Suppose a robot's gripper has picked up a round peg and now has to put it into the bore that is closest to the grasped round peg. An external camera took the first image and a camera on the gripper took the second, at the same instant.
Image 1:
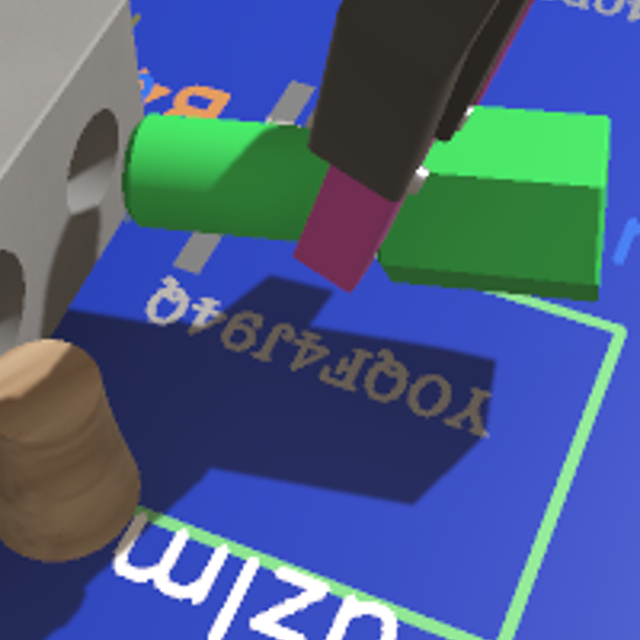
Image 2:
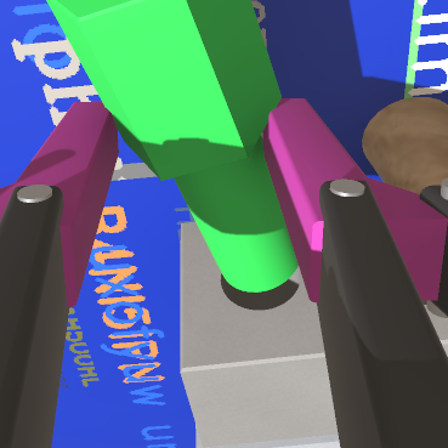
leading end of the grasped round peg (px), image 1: (136, 169)
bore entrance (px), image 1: (93, 163)
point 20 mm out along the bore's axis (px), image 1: (187, 189)
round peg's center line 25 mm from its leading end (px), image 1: (264, 180)
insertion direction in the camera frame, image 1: [-0.93, -0.22, 0.28]
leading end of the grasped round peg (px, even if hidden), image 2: (262, 260)
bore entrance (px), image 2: (260, 276)
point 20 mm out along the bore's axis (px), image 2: (252, 225)
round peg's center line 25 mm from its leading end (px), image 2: (234, 197)
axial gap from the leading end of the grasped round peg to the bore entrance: 10 mm
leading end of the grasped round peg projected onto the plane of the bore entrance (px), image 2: (265, 285)
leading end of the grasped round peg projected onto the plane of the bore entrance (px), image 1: (88, 156)
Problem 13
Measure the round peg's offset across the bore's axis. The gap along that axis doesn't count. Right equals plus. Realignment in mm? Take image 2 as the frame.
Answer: -1 mm
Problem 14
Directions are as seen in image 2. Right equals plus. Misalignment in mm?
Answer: 1 mm
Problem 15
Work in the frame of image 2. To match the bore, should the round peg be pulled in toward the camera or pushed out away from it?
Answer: Pushed out
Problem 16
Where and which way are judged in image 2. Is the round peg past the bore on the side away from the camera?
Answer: No
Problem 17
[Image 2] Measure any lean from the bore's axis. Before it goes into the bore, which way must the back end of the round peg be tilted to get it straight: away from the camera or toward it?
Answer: The back end must be tilted 3° away from the camera.
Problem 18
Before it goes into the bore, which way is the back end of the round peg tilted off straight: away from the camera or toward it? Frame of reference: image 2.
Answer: The back end is tilted 3° toward the camera.
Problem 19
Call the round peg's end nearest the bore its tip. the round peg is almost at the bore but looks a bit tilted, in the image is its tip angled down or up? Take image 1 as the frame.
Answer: its tip is angled down.
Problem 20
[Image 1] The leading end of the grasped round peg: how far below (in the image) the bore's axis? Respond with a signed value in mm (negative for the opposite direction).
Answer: -1
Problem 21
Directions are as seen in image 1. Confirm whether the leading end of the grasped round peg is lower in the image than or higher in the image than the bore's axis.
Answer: higher
